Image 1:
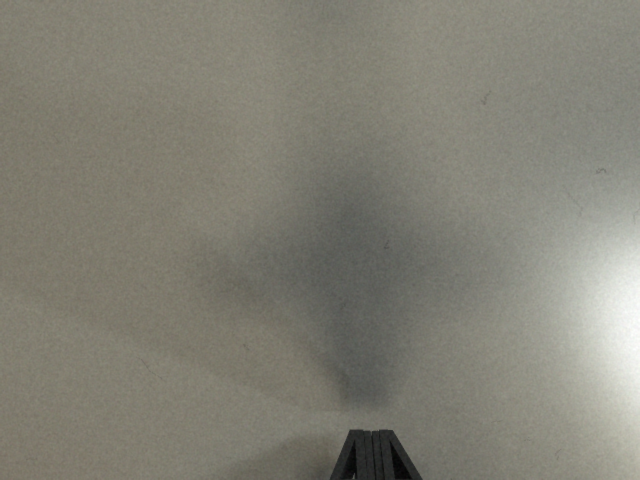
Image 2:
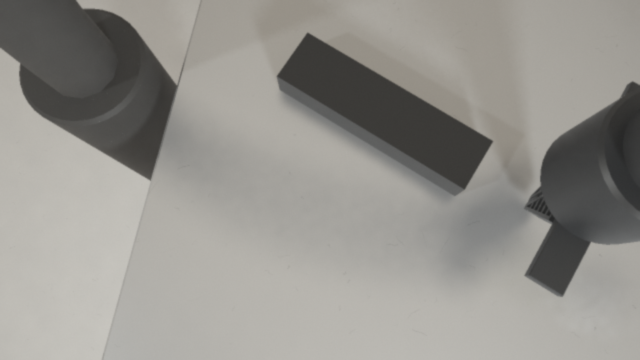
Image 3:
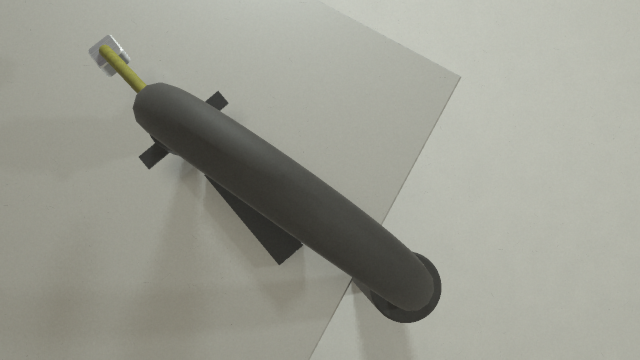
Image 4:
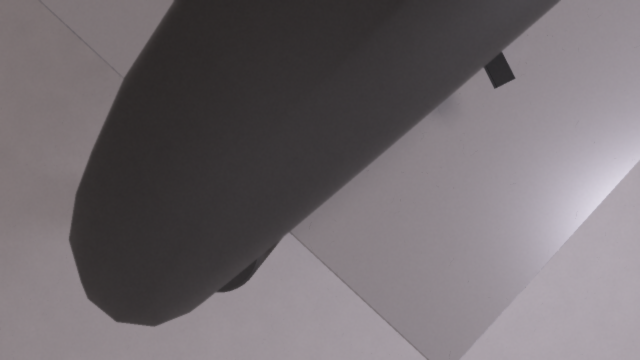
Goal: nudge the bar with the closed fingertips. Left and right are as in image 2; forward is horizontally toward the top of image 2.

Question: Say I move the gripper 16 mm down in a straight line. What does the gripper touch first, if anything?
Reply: The table
